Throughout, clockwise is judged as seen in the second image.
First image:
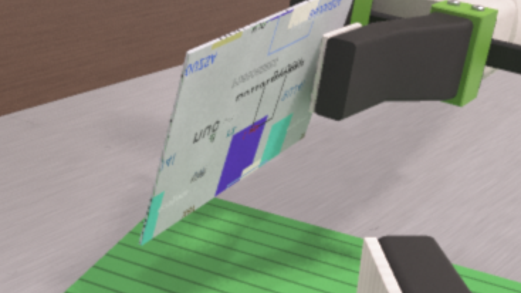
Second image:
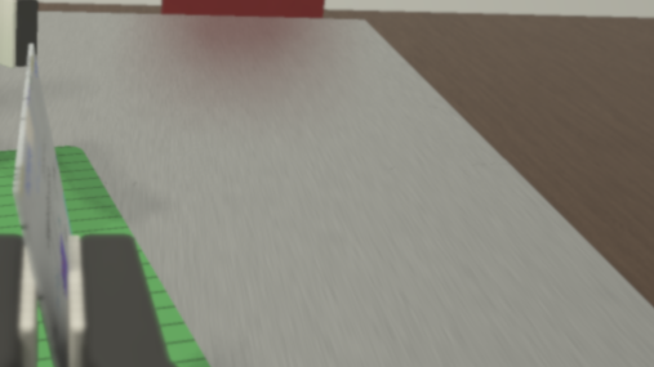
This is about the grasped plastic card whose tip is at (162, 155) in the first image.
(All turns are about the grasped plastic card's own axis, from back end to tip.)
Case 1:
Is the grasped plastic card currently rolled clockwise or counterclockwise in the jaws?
counterclockwise
